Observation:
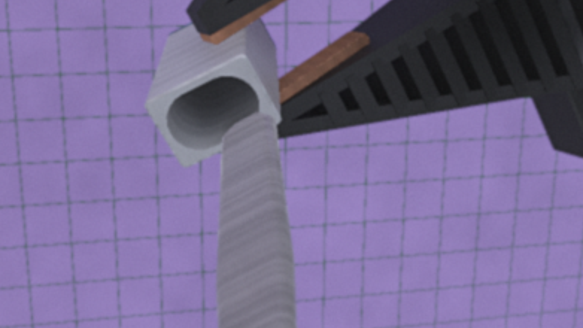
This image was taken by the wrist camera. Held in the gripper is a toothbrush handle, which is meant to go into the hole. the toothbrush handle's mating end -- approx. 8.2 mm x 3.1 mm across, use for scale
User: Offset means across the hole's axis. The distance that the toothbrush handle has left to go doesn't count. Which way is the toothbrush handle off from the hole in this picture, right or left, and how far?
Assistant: Right, 5.4 mm

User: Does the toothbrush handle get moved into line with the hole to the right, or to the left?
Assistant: left

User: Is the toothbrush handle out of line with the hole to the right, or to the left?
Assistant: right

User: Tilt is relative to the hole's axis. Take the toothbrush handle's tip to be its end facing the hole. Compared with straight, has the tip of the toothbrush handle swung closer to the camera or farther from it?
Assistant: farther

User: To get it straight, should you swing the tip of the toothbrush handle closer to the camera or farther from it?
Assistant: closer

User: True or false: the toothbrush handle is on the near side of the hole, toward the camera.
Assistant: True

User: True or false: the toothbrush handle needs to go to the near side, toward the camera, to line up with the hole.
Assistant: False
